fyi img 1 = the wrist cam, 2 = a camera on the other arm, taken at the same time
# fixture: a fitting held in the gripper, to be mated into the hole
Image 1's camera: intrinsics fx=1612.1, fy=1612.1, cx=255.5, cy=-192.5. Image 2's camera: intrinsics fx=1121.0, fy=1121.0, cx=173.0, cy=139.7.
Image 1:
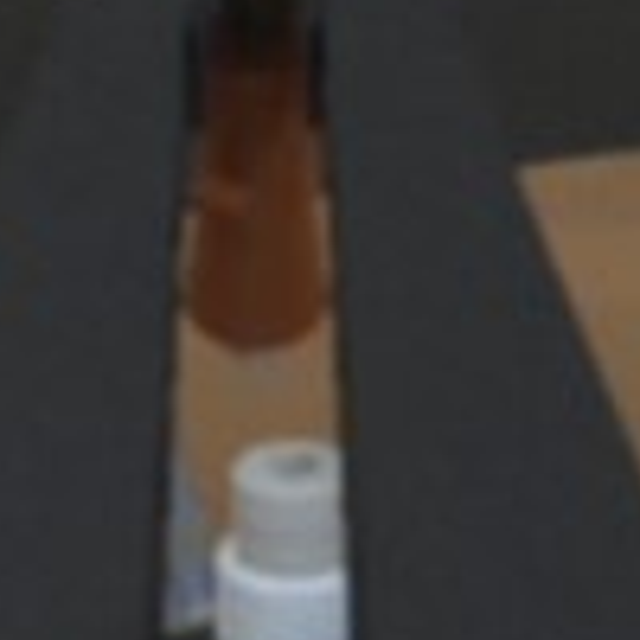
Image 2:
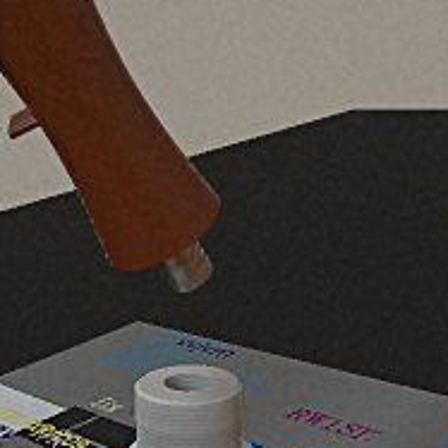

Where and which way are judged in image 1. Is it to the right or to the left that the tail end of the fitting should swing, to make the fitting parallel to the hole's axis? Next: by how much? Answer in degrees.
Left, 1°
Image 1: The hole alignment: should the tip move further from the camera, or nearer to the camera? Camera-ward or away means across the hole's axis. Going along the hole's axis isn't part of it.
Nearer
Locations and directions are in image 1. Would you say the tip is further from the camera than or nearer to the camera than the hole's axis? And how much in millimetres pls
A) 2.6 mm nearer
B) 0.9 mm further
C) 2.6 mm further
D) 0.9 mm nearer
C
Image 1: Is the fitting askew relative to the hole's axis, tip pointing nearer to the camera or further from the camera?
Further
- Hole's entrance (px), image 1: (293, 464)
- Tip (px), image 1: (256, 345)
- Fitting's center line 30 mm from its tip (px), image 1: (256, 89)
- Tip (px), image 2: (193, 277)
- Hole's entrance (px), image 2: (188, 382)
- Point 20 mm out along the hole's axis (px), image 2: (182, 187)
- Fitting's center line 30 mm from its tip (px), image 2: (45, 35)
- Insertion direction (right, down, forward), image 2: [0.03, 0.99, 0.14]
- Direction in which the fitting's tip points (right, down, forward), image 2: [0.47, 0.80, 0.38]
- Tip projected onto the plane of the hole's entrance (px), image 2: (195, 368)
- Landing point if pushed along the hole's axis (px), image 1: (258, 453)
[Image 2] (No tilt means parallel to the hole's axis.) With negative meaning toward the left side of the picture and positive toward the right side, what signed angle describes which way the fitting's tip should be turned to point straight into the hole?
-26°
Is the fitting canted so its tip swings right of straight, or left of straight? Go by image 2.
Right
